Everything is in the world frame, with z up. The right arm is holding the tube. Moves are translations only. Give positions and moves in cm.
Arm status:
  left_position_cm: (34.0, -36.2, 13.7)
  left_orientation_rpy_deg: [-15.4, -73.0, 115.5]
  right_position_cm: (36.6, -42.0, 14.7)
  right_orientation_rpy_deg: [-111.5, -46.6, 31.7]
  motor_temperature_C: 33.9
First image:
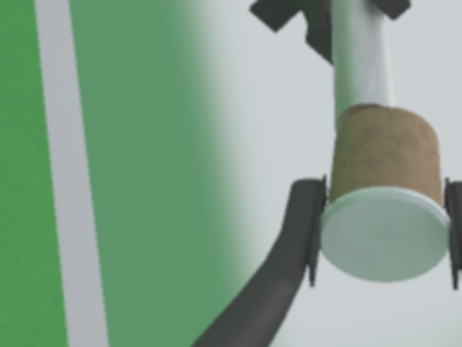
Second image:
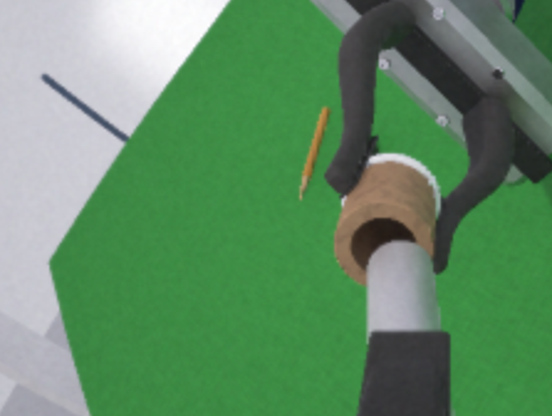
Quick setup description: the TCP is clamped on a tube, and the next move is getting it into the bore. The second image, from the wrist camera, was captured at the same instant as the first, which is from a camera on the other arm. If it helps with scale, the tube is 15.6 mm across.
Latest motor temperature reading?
33.9 C

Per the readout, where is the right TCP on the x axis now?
36.6
